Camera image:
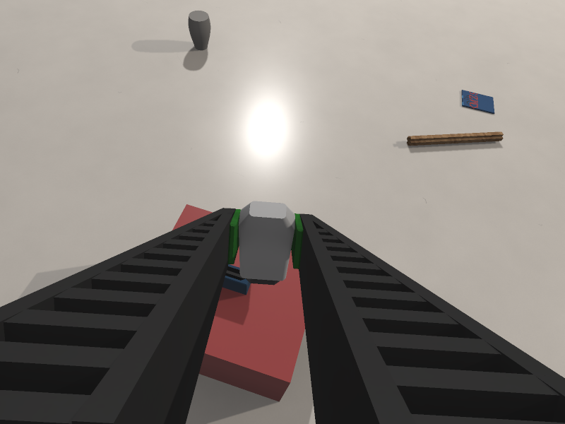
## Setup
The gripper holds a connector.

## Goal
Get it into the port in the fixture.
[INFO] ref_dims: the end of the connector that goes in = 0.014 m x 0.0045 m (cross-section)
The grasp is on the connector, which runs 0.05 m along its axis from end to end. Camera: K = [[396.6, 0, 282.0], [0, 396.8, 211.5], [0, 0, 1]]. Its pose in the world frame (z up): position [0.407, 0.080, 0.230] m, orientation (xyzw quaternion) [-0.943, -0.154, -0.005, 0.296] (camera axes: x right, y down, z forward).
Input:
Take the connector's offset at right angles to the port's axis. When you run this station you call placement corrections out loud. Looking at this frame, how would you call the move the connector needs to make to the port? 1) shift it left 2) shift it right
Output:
1
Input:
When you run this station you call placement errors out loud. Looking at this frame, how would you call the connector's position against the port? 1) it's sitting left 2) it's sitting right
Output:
2
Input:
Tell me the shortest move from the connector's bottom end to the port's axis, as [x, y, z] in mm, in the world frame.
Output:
[-15.6, 5.8, 0.0]
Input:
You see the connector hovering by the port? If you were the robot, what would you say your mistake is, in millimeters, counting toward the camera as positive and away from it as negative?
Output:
+10 mm
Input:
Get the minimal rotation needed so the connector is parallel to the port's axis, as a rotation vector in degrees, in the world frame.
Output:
[1, 2, 0]
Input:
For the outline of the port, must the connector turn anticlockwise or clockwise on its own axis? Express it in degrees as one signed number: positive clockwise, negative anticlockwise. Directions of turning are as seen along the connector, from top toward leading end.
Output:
14
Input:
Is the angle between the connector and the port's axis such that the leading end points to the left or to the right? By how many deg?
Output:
2° right
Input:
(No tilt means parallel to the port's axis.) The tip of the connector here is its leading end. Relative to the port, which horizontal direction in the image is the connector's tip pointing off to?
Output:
Right
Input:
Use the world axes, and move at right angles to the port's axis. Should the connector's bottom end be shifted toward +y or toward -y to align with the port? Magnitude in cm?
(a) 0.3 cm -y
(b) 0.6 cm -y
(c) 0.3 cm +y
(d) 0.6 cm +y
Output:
d
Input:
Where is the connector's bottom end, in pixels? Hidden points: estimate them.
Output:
[262, 279]
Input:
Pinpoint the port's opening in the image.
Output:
[232, 272]
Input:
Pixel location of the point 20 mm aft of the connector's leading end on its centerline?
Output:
[264, 255]
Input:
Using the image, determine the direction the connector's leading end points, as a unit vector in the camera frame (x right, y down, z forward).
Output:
[-0.07, 0.58, 0.81]
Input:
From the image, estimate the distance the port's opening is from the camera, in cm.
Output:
18.6 cm
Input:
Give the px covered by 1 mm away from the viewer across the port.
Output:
2.0
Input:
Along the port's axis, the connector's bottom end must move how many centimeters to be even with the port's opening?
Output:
1.6 cm
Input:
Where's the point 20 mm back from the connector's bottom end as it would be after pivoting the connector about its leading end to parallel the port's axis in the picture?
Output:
[265, 257]
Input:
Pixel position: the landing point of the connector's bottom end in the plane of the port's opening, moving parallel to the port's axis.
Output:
[260, 294]
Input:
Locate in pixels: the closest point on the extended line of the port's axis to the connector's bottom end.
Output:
[232, 256]
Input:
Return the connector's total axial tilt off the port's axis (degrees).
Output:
2
